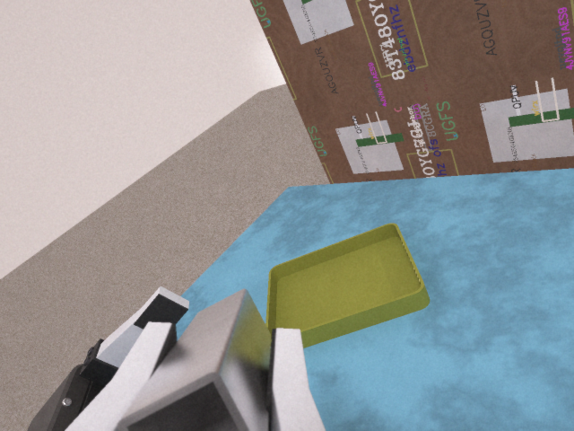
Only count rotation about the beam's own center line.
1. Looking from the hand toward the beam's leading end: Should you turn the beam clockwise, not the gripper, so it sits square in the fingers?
yes
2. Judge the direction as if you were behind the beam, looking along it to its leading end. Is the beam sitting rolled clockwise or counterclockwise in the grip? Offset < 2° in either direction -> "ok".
counterclockwise
